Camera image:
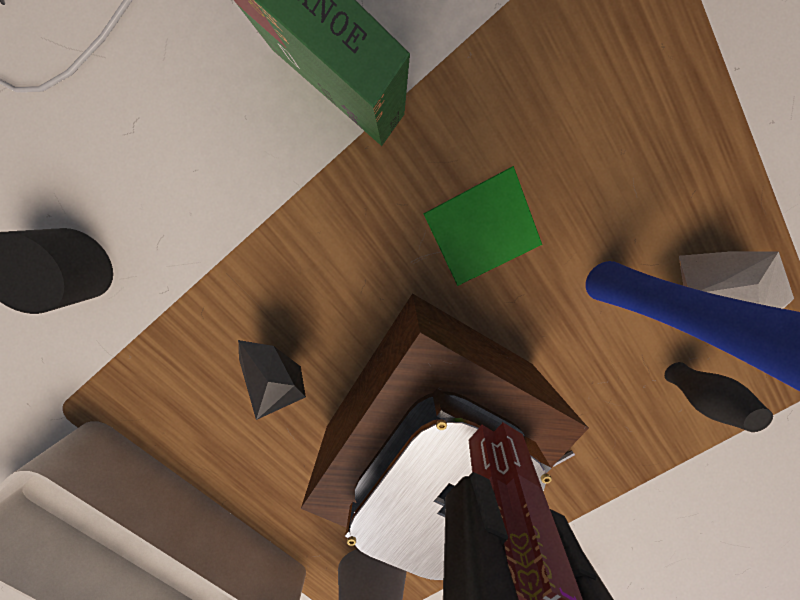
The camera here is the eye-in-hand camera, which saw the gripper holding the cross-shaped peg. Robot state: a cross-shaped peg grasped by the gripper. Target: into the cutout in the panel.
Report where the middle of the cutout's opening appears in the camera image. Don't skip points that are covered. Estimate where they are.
(462, 502)

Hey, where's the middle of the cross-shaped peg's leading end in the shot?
(496, 445)

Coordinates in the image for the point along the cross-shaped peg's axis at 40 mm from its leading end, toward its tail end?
(528, 579)

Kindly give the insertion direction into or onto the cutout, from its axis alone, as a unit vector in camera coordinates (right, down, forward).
[-0.01, -0.29, 0.96]

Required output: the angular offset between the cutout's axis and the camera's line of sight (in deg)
52°

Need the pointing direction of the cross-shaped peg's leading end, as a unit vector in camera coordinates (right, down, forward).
[0.13, -0.28, 0.95]

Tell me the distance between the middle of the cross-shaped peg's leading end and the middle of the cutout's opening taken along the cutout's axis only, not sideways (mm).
9.5 mm

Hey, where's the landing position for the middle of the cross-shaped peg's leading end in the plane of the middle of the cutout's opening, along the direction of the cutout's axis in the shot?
(488, 426)

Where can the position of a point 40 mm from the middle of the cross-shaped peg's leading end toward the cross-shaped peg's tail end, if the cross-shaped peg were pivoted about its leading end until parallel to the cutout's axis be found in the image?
(555, 582)

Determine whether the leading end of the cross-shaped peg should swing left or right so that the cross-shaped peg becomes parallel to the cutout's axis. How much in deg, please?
Left, 8°

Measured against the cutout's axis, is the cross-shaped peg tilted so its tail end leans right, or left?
Left

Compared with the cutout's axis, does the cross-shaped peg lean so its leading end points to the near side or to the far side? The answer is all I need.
Far side

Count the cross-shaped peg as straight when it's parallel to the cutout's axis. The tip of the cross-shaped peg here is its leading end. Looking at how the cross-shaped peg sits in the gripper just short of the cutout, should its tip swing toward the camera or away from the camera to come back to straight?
Its tip should swing 3° toward the camera.

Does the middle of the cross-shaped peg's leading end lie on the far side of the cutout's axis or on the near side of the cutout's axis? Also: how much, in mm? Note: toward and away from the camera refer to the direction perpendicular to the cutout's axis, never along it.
Near side, 34.2 mm

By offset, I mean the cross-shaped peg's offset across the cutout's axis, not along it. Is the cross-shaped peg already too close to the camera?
Yes

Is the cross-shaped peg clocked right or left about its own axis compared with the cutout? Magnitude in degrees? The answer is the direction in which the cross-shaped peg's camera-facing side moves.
0°
